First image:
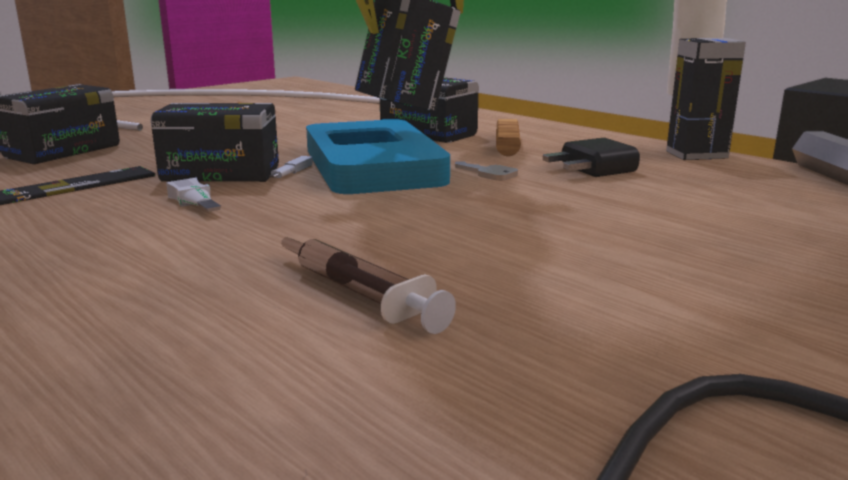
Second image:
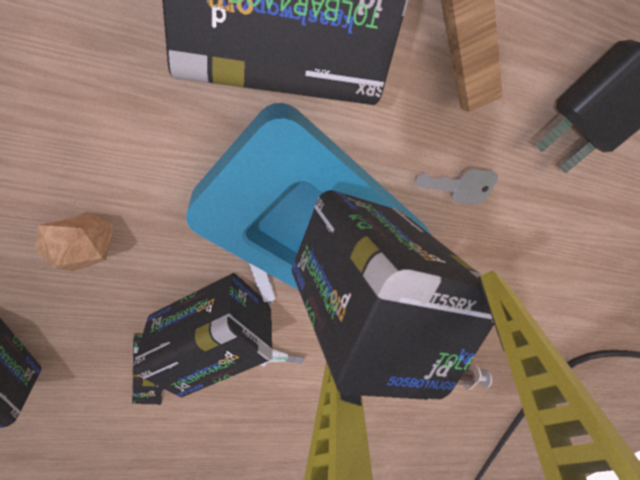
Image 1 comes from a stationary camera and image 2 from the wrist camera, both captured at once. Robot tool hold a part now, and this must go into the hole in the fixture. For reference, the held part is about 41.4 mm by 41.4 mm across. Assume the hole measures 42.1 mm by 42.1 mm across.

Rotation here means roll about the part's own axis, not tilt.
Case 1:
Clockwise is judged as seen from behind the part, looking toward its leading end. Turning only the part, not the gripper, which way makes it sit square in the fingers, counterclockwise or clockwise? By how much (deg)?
22° clockwise
